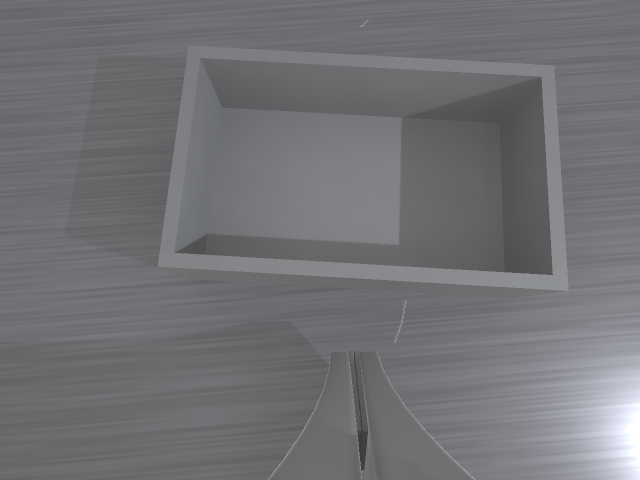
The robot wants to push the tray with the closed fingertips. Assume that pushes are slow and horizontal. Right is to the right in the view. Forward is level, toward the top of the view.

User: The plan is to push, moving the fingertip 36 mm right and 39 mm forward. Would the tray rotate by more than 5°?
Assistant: Yes.
